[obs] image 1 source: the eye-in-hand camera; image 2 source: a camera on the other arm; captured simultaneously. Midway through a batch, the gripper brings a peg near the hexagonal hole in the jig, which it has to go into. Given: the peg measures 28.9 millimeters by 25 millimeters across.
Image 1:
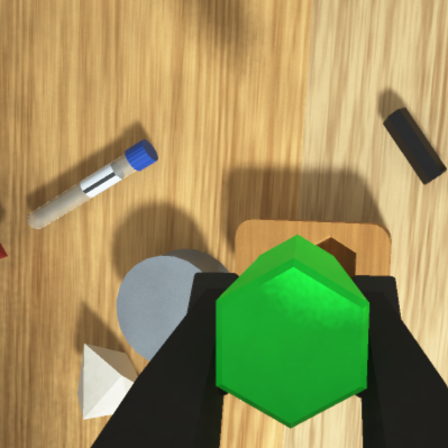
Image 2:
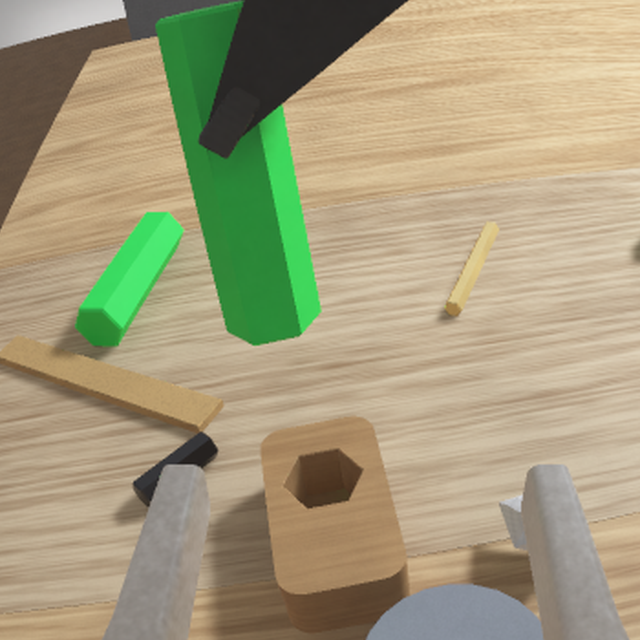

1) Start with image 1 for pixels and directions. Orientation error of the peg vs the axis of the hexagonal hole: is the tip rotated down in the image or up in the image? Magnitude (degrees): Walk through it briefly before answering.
Tip at (296, 275)
50 mm back along its center line: (295, 300)
If it were straight, that would be at (252, 301)
The difference has a component of 2.2 px up in the image
At about 3.94 px/mm, that's 2.2 / 3.94 = 0.6 mm
Its back end leans asin(0.6 / 50) = 1° that way, so its tip points down in the image
Answer: Down, 1°
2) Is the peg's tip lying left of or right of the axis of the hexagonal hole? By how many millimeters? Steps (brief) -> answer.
Tip at (296, 275), hexagonal hole at (329, 266)
Gap along the axis ≈ 70.9 mm
Pushed straight in, it lands at (329, 256)
Its miss has a component of 0.3 px right
Scale that way ≈ 2.05 px/mm
Offset = 0.3 / 2.05 = 0.1 mm
Answer: Right, 0.1 mm
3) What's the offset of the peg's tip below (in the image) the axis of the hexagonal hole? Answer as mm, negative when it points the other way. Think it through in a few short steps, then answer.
Tip at (296, 275), hexagonal hole at (329, 266)
Gap along the axis ≈ 70.9 mm
Pushed straight in, it lands at (329, 256)
Its miss has a component of 10.2 px up in the image
Scale that way ≈ 2.06 px/mm
Offset = 10.2 / 2.06 = 5.0 mm
Answer: -5.0
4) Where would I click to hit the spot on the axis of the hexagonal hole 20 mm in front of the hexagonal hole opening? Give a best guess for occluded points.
(321, 271)
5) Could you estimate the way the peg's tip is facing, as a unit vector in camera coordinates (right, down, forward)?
[0.00, -0.12, 0.99]
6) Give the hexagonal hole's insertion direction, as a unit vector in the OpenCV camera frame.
[0.21, -0.13, 0.97]
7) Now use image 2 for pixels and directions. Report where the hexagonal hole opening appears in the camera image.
(322, 477)
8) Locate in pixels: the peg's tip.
(275, 325)
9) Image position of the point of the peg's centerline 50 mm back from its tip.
(240, 164)
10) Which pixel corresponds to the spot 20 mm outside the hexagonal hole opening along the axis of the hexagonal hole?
(314, 439)
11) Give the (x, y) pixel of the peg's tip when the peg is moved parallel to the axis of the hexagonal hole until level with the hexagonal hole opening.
(309, 480)
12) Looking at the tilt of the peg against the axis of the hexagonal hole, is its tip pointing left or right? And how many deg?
Right, 1°
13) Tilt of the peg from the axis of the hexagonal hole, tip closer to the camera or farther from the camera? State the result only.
Closer
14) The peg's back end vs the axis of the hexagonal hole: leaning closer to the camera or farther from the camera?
Farther
